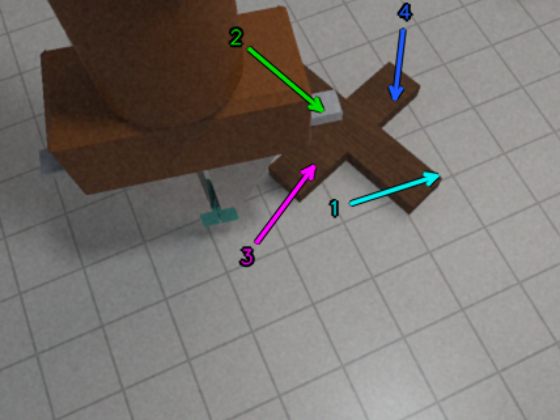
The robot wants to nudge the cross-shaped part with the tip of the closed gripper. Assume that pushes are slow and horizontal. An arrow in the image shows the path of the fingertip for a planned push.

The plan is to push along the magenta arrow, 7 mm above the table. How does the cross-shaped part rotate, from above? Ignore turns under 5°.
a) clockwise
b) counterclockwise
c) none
c
